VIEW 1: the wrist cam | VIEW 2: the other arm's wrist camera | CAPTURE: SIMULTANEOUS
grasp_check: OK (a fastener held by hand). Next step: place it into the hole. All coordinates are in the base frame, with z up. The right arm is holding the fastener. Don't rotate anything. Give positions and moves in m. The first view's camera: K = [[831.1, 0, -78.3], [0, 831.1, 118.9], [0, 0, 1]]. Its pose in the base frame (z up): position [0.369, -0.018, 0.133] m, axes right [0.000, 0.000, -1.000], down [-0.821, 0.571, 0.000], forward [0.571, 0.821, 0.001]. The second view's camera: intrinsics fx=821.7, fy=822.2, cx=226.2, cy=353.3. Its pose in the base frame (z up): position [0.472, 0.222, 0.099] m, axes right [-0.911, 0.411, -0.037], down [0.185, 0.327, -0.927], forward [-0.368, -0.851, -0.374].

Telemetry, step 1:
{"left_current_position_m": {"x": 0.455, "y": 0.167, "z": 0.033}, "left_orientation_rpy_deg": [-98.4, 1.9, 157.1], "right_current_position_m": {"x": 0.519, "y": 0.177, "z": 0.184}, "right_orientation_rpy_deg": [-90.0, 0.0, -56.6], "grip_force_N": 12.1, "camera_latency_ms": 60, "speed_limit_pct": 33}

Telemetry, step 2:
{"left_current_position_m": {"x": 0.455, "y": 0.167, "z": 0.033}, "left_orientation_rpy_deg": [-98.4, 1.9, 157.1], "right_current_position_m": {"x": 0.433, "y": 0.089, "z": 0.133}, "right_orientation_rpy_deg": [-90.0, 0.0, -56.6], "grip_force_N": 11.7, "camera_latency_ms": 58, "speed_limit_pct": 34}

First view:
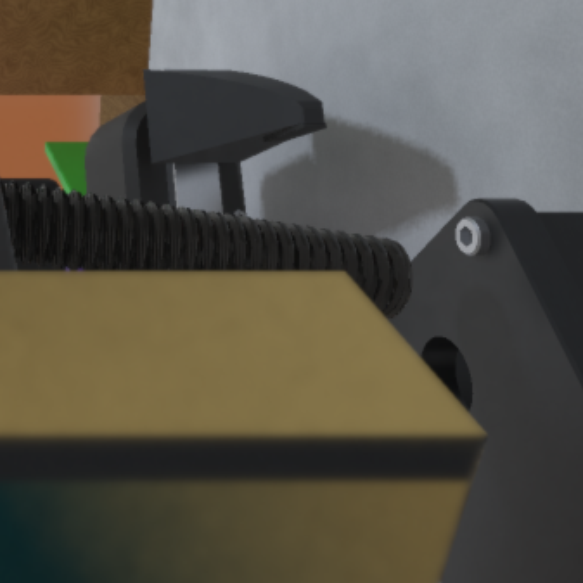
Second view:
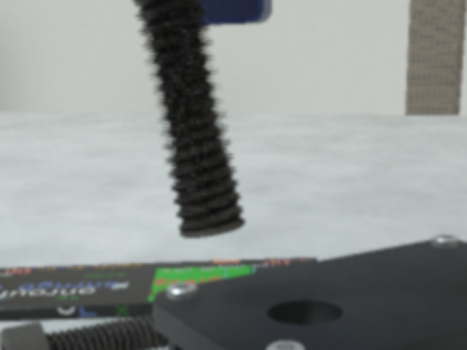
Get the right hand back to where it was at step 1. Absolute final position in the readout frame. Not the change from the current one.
{"x": 0.519, "y": 0.177, "z": 0.184}

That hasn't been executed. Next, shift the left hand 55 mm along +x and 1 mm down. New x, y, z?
{"x": 0.510, "y": 0.167, "z": 0.032}

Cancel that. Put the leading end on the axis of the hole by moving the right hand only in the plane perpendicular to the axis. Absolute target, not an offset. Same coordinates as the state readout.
{"x": 0.423, "y": 0.104, "z": 0.133}
